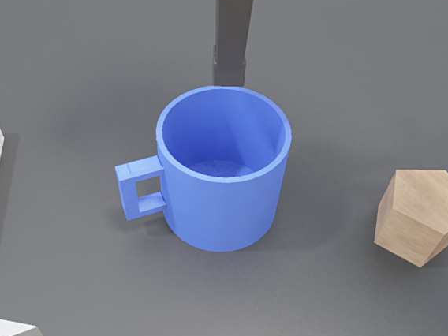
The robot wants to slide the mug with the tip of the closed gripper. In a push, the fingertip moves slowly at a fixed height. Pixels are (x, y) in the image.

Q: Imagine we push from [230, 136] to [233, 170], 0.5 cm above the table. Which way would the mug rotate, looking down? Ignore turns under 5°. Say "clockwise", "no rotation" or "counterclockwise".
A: clockwise
